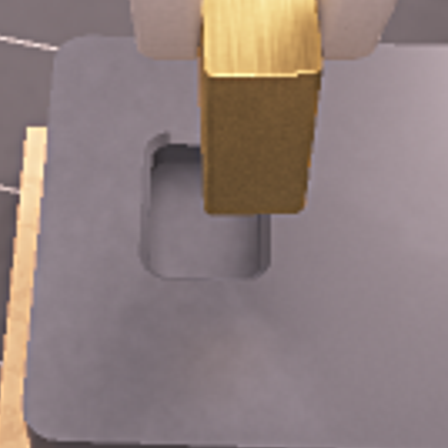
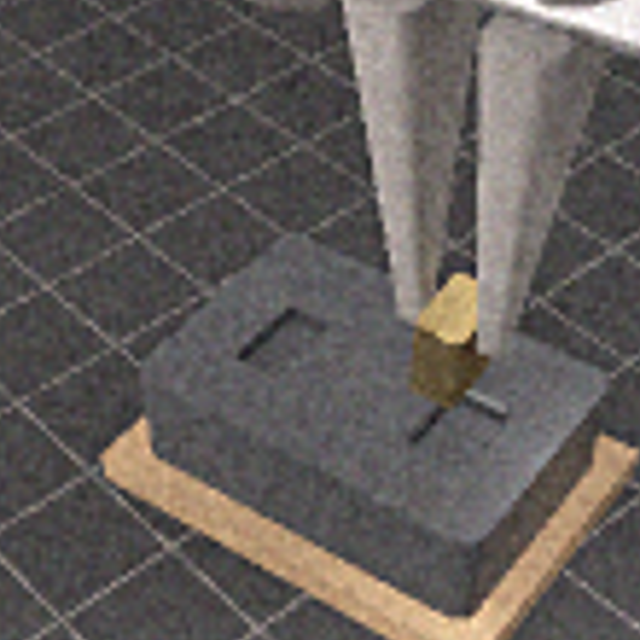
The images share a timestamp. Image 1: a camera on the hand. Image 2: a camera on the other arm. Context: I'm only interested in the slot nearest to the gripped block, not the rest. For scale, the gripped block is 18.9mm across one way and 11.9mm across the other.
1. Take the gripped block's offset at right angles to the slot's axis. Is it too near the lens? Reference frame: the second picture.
No

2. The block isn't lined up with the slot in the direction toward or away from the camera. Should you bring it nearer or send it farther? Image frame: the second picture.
Nearer

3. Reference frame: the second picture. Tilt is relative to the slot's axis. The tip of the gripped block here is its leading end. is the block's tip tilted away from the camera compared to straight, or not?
yes

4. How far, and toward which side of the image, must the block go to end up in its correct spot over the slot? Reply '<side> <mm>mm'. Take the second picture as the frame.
right 3mm
